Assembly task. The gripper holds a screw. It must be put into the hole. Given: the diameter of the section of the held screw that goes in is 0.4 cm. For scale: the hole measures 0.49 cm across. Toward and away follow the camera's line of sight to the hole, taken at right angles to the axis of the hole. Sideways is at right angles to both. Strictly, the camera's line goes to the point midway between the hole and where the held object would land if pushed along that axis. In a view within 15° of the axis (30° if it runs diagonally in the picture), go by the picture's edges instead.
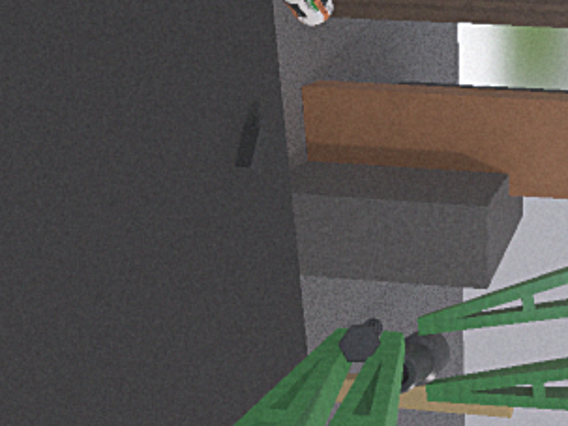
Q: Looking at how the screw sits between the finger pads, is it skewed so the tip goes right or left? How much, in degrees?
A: left, 11 degrees
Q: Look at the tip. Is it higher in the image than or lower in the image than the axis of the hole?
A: higher
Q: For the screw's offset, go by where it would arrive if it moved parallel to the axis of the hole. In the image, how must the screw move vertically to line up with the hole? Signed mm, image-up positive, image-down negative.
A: -10.8 mm
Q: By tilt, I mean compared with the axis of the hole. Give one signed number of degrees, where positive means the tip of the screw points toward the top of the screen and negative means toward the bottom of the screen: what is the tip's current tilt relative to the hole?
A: 6
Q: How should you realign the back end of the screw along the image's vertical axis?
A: Tilt it up
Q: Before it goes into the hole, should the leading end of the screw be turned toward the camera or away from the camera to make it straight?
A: toward
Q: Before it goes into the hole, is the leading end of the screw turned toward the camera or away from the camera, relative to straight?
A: away
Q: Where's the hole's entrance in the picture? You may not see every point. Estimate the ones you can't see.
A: (397, 374)
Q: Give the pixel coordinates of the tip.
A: (373, 327)
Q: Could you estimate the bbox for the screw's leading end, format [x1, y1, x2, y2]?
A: [363, 317, 383, 337]
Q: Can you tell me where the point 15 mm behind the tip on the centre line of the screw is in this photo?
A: (361, 341)
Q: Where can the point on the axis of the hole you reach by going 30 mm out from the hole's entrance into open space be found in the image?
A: (342, 414)
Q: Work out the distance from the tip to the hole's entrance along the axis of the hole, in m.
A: 0.0020 m
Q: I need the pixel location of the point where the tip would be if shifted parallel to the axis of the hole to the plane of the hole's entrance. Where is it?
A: (376, 326)
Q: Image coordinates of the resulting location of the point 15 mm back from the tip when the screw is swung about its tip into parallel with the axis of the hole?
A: (345, 340)
